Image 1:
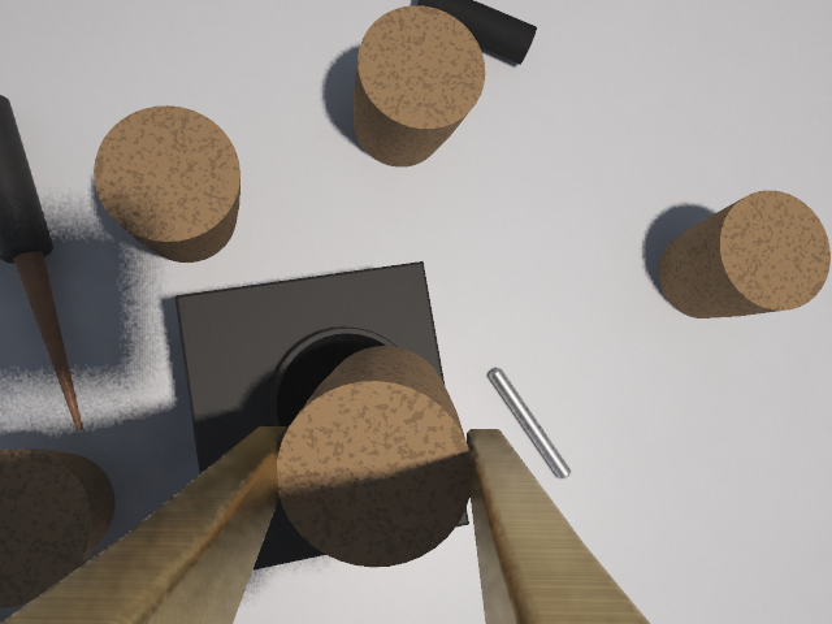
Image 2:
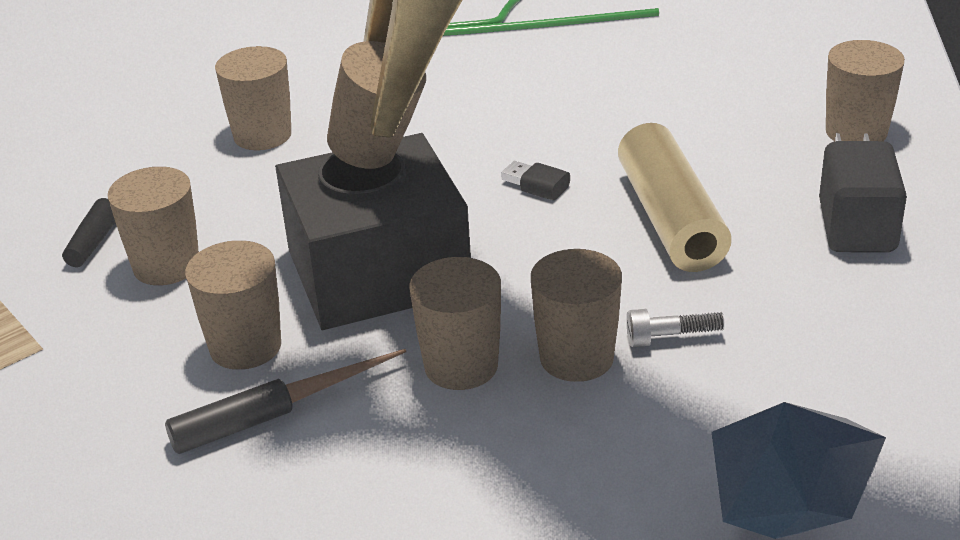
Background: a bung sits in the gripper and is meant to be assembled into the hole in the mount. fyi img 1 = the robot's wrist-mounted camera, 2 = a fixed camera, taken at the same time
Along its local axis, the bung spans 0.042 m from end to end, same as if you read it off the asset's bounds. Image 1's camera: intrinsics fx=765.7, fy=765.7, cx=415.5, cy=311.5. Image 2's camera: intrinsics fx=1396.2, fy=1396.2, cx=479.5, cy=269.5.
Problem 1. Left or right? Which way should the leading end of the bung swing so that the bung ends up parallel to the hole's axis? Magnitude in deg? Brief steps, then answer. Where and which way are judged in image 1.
Leading end at [385, 407]
30 mm back along its center line: [378, 453]
If it were straight, that would be at [406, 406]
The difference has a component of 27.0 px left
At about 5.05 px/mm, that's 27.0 / 5.05 = 5.3 mm
Its back end leans asin(5.3 / 30) = 10° that way, so its leading end points right
Final answer: 10 degrees left
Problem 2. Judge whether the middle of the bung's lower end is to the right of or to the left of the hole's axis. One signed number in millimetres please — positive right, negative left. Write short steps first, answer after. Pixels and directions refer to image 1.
Leading end at [385, 407], hole at [347, 402]
Gap along the axis ≈ 6.9 mm
Pushed straight in, it lands at [381, 408]
Its miss has a component of 33.7 px right
Scale that way ≈ 4.11 px/mm
Offset = 33.7 / 4.11 = 8.2 mm
Final answer: +8.2
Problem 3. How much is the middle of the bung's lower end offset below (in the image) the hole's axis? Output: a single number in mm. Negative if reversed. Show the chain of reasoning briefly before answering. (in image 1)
Leading end at [385, 407], hole at [347, 402]
Gap along the axis ≈ 6.9 mm
Pushed straight in, it lands at [381, 408]
Its miss has a component of 5.2 px toward the bottom of the picture
Scale that way ≈ 4.16 px/mm
Offset = 5.2 / 4.16 = 1.2 mm
Final answer: +1.2
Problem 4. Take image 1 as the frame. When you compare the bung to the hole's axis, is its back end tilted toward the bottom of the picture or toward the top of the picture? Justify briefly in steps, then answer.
Leading end at [385, 407]
30 mm back along its center line: [378, 453]
If it were straight, that would be at [406, 406]
The difference has a component of 47.2 px toward the bottom of the picture
At about 5.16 px/mm, that's 47.2 / 5.16 = 9.1 mm
Its back end leans asin(9.1 / 30) = 18° that way, so its leading end points toward the top of the picture
Final answer: down
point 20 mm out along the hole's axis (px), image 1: [356, 401]
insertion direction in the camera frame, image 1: [-0.18, 0.13, 0.97]
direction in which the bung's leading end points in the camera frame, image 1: [0.01, -0.17, 0.98]
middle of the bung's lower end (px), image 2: [361, 144]
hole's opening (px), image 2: [361, 168]
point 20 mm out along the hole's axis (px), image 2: [356, 128]
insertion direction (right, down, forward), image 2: [0.05, 0.80, 0.60]
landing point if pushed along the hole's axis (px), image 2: [362, 158]
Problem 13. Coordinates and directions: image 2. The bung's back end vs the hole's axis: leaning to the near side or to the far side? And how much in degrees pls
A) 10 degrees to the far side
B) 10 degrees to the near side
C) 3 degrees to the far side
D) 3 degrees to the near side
B
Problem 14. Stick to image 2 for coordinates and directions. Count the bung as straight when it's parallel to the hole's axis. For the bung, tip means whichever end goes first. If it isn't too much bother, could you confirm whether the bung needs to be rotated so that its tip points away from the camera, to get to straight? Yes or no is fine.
No
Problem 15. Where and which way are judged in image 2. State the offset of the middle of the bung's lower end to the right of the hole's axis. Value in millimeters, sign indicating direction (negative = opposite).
+1.0
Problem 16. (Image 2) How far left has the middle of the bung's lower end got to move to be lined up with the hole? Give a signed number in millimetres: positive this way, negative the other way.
+1.0
